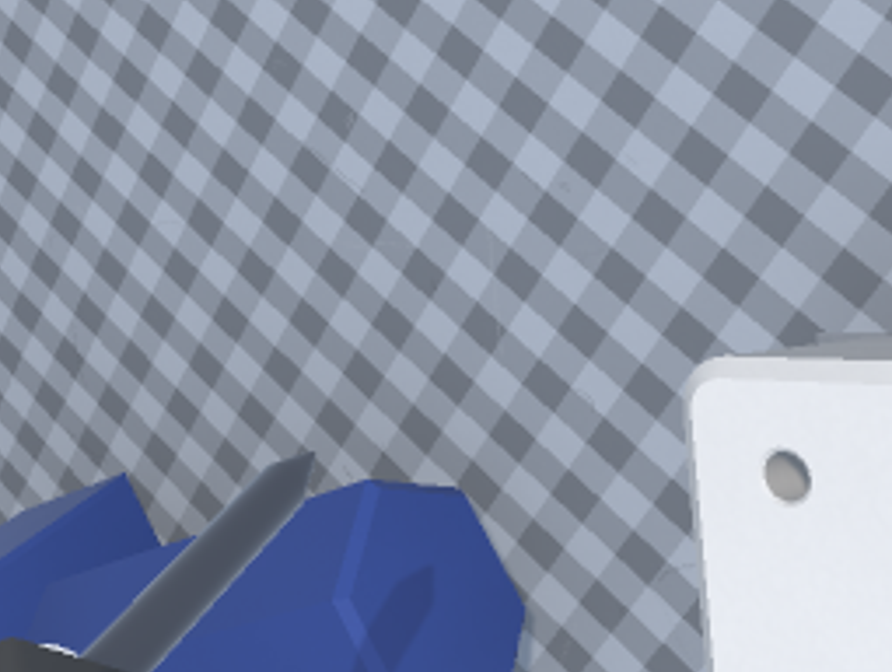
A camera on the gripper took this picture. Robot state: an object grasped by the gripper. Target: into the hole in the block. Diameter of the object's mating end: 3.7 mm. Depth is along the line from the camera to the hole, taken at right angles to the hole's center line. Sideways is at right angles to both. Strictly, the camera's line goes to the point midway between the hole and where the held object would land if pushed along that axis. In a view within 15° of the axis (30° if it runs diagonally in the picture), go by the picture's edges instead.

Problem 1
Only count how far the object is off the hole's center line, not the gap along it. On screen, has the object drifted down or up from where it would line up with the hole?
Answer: Up
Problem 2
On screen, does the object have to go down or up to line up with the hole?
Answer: Down
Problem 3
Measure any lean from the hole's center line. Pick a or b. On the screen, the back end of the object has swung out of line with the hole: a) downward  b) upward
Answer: a
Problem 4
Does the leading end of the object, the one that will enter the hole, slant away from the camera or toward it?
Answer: away
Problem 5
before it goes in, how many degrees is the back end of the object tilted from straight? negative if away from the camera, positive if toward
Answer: +9°
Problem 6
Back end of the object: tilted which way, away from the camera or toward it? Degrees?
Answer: Toward the camera, 9°
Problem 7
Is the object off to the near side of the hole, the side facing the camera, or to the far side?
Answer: far
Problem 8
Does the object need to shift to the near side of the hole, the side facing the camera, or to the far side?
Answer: near
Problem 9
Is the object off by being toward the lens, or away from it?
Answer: Away from the lens, 13.1 mm.
